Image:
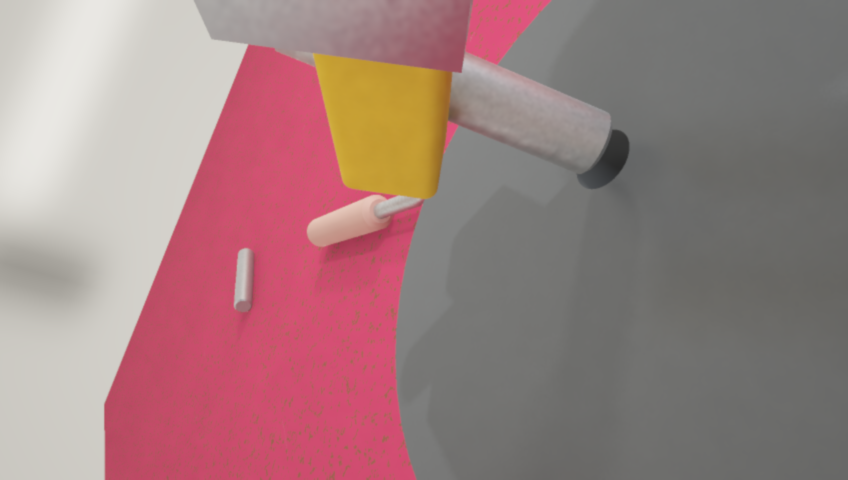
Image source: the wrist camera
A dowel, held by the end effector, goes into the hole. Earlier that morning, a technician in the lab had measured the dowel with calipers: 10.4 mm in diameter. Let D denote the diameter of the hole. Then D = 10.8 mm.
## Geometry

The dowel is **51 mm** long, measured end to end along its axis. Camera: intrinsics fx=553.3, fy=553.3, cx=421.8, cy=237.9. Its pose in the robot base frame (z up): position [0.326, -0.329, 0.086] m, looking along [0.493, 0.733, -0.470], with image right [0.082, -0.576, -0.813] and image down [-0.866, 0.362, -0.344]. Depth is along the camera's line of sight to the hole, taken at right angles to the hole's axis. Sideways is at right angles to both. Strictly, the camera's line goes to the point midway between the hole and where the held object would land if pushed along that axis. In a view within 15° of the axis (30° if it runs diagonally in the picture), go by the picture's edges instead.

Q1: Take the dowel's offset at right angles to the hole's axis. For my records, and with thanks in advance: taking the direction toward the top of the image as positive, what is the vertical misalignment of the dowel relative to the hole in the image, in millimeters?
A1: +1.4 mm

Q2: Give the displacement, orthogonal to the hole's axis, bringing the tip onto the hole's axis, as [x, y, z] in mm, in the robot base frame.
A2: [1.0, 2.5, 0.0]

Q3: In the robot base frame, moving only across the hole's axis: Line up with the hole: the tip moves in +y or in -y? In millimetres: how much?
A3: +y, 2.5 mm

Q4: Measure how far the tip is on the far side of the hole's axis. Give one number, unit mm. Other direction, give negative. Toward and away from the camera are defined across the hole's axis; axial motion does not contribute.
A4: -2.3

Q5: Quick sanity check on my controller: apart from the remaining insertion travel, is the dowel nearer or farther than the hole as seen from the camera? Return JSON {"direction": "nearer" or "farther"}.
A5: {"direction": "nearer"}

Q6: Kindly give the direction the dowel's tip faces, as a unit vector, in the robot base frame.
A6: [-0.16, -0.31, -0.94]

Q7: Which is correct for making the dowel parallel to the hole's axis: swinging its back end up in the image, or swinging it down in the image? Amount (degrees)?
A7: up, 9°

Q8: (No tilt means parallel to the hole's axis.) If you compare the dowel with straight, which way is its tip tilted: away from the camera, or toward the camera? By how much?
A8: Toward the camera, 18 degrees

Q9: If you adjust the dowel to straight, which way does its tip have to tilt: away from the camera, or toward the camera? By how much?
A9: Away from the camera, 18 degrees

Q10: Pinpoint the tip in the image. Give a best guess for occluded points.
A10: (596, 145)

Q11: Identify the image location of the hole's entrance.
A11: (601, 159)

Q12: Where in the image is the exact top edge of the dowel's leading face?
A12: (609, 119)

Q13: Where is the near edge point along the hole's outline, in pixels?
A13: (620, 171)

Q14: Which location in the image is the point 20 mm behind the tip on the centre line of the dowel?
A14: (480, 96)

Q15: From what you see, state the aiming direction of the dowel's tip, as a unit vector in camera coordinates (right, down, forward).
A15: [0.93, 0.35, 0.14]

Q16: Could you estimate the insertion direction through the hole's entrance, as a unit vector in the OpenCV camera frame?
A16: [0.81, 0.34, 0.47]

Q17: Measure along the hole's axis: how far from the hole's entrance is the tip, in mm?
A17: 4.5 mm

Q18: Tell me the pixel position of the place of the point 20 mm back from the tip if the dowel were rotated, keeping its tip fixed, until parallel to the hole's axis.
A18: (501, 85)

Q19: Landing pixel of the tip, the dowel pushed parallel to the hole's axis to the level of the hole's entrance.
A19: (614, 156)
